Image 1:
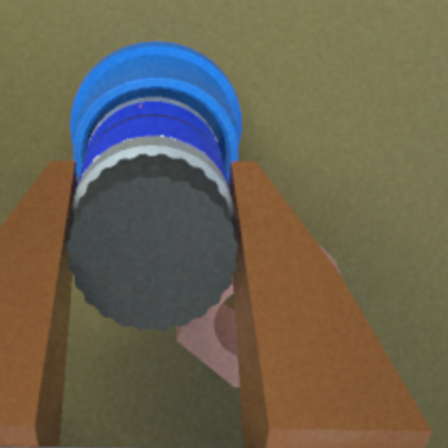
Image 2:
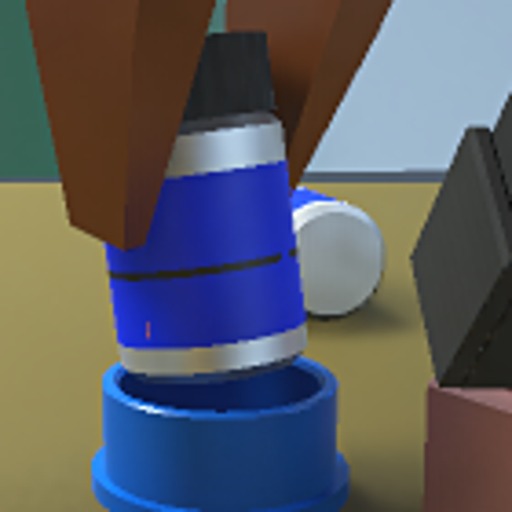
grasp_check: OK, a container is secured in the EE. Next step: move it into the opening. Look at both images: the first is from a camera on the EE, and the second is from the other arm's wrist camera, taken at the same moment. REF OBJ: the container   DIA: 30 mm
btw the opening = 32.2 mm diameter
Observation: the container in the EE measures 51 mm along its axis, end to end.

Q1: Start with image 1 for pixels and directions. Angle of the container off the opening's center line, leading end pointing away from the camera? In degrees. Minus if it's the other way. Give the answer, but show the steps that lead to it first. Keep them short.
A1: Leading end at (152, 159)
50 mm back along its center line: (152, 253)
If it were straight, that would be at (152, 292)
The difference has a component of 37.0 px toward the camera
At about 4.83 px/mm, that's 37.0 / 4.83 = 7.7 mm
Its tail end leans asin(7.7 / 50) = 9° that way, so its leading end points away from the camera
So: +9
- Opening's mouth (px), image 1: (155, 155)
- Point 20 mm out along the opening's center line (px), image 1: (155, 199)
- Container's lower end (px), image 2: (215, 365)
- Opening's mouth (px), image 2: (218, 377)
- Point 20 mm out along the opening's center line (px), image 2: (217, 255)
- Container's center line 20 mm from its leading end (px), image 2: (199, 242)
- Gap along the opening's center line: 2.1 mm
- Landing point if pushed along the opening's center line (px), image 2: (215, 377)
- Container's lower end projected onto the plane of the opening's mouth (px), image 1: (153, 155)
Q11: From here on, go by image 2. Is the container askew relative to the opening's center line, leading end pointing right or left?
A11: Right
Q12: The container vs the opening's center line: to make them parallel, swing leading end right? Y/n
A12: No
